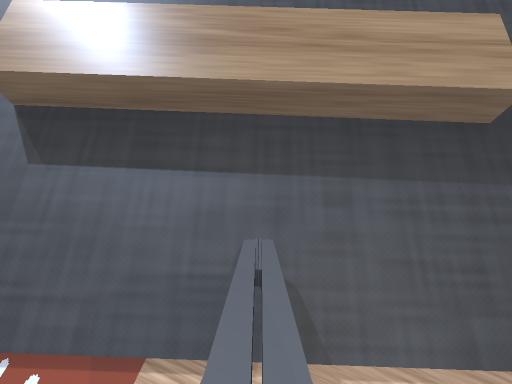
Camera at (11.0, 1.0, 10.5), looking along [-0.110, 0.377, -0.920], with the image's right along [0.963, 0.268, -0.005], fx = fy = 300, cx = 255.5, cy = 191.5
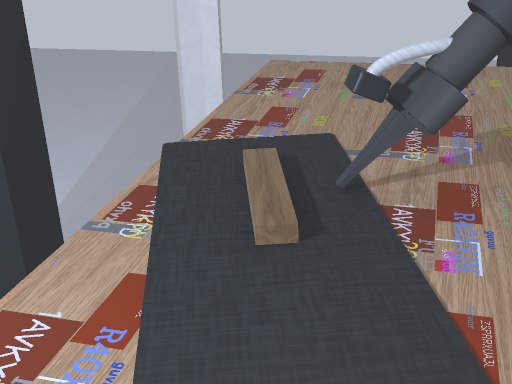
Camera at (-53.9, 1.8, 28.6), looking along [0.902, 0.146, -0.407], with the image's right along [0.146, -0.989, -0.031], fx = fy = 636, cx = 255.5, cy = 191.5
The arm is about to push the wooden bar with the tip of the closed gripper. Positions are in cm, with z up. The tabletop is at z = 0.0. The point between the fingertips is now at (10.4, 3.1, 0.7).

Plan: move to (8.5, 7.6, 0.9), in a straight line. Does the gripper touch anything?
No
